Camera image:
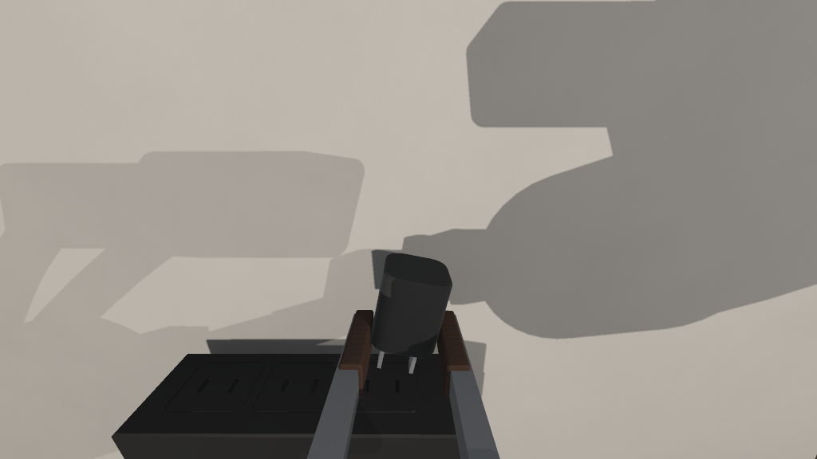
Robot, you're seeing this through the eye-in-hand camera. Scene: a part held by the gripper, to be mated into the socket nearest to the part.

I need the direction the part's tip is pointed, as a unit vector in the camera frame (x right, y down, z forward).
[-0.20, 0.93, 0.30]
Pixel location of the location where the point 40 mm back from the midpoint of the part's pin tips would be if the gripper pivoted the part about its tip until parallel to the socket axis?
x=391, y=279
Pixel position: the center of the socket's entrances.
x=381, y=385
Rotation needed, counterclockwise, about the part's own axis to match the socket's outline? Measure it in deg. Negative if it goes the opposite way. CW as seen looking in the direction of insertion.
0
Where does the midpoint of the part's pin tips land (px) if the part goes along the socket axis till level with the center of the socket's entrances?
x=395, y=386
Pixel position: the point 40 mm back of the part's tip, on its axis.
x=415, y=277
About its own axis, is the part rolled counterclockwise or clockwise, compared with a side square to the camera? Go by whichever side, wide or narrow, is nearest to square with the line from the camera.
counterclockwise
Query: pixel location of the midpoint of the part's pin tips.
x=395, y=365
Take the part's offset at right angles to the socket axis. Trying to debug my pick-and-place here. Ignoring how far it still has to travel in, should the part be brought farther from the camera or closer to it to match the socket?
Farther
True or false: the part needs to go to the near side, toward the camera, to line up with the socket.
False
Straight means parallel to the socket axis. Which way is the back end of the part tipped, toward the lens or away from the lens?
Away from the lens
